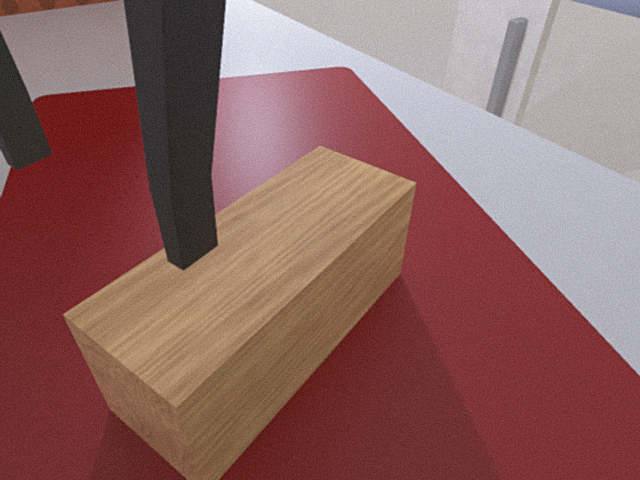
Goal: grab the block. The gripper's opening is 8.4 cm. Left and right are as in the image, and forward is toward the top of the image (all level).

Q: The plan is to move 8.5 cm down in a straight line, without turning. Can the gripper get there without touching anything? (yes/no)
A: no
